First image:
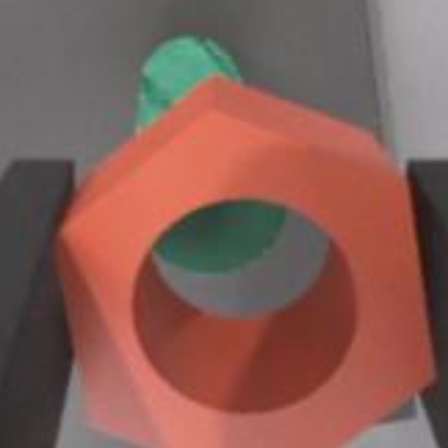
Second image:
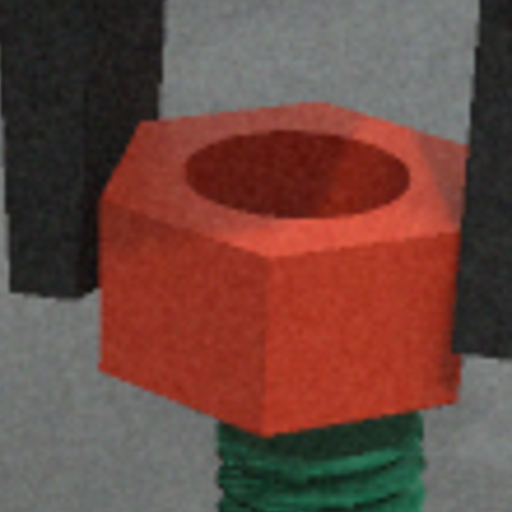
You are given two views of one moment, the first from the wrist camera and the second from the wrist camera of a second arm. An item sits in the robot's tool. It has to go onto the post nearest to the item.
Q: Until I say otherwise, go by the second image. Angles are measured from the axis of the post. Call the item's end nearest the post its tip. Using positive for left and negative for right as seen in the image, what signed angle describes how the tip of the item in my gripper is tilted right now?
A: 4°

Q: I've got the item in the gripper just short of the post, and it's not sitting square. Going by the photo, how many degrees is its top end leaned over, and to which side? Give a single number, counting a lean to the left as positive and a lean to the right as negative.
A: -4°

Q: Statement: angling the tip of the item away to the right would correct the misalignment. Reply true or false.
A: true

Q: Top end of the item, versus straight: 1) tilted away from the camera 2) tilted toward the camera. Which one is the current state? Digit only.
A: 2

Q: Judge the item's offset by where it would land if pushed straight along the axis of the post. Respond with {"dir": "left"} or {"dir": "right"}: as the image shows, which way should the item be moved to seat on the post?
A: {"dir": "right"}

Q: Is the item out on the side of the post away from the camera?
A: Yes

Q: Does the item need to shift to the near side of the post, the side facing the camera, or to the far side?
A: near

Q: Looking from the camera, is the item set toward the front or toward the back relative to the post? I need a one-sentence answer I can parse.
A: It is set toward the back.
